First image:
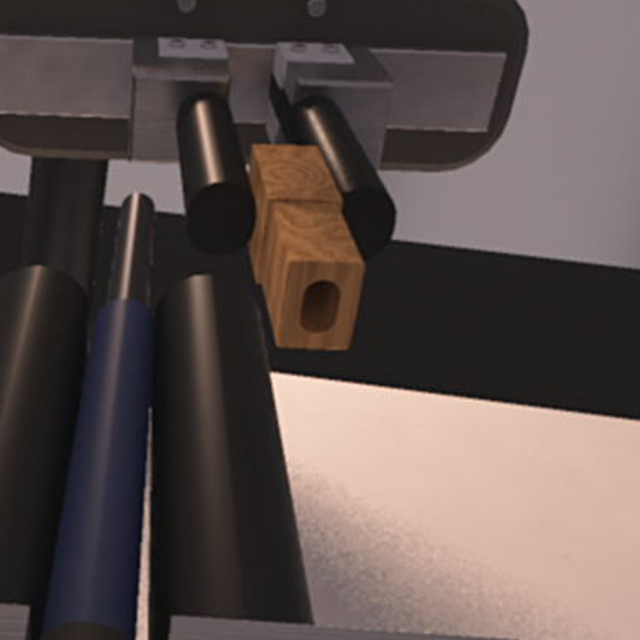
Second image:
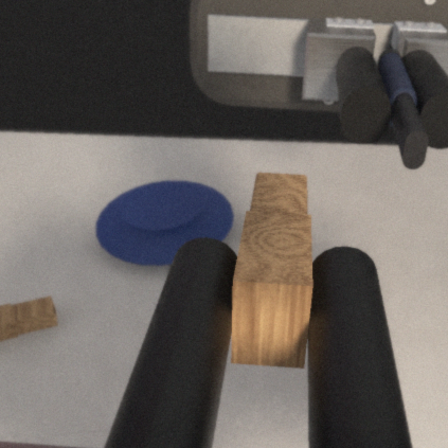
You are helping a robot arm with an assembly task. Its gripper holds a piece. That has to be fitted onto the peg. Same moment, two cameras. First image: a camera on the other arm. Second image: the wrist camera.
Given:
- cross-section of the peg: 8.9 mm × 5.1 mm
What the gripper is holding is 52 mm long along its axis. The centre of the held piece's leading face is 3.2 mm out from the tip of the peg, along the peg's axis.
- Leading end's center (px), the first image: (319, 307)
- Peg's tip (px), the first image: (137, 220)
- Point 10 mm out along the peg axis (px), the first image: (140, 195)
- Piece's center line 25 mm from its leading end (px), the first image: (297, 241)
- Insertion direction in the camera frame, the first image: [-0.09, 0.54, -0.84]
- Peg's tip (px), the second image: (415, 150)
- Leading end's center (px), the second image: (279, 204)
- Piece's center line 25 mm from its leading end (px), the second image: (275, 252)
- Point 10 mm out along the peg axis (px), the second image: (420, 165)
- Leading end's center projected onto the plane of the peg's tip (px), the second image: (280, 199)
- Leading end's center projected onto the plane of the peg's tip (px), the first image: (322, 316)
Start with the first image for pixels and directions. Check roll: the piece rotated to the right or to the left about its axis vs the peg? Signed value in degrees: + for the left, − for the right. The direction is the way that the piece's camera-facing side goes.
0.0
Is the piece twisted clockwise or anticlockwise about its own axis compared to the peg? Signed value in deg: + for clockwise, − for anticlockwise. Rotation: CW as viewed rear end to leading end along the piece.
0.0
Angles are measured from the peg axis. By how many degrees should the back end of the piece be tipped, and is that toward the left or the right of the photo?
2.6°, toward the right.
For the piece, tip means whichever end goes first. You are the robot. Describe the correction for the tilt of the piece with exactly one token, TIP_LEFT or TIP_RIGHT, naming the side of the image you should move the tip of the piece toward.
TIP_LEFT
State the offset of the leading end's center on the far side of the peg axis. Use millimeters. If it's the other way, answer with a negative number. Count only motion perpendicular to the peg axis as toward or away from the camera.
19.3
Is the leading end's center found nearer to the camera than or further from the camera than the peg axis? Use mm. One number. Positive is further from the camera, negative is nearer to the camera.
19.3
